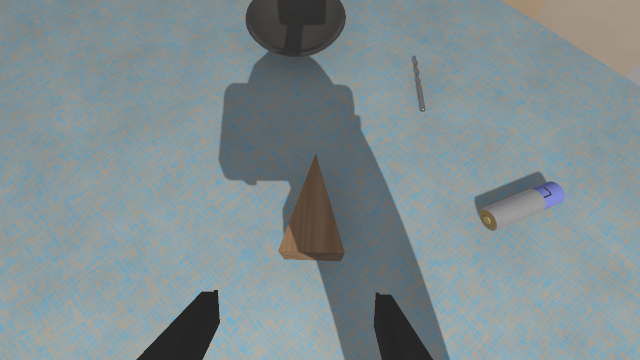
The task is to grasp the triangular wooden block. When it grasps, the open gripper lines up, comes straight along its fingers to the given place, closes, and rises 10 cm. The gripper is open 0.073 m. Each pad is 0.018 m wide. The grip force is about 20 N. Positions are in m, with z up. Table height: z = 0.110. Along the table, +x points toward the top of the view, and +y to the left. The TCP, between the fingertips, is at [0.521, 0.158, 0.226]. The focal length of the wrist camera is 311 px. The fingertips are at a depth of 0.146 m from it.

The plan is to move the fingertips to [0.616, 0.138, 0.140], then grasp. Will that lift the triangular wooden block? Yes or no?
Yes

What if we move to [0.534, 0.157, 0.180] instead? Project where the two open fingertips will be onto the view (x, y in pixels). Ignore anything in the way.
[243, 284] and [361, 286]

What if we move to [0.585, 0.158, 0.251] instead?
[219, 161] and [374, 163]
